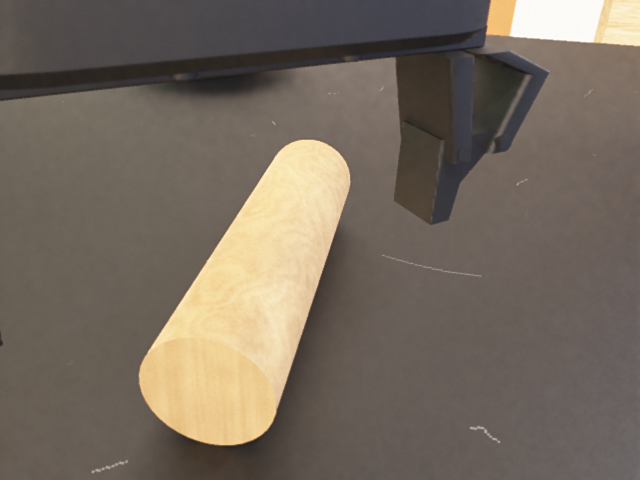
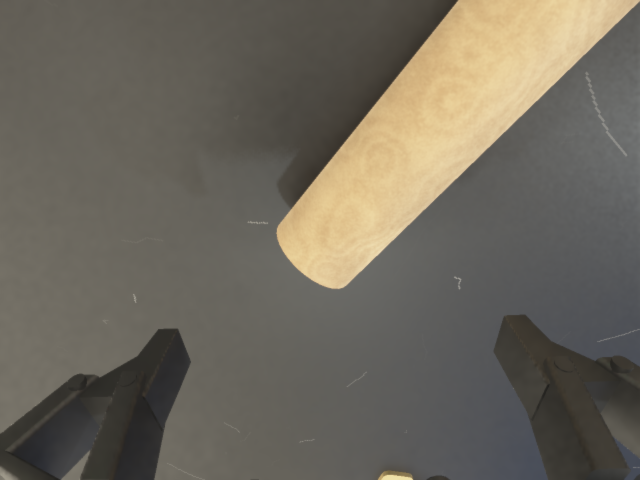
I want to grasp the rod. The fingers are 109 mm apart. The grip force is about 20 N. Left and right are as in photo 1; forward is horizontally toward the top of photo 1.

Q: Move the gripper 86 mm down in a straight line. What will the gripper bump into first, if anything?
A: The table
